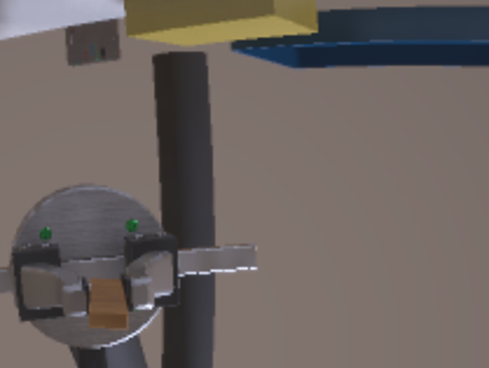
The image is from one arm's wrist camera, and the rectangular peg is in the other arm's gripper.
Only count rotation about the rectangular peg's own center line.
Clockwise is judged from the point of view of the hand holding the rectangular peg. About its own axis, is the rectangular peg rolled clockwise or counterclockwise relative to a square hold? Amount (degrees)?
7° counterclockwise
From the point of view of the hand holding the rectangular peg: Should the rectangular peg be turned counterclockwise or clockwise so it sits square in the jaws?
clockwise
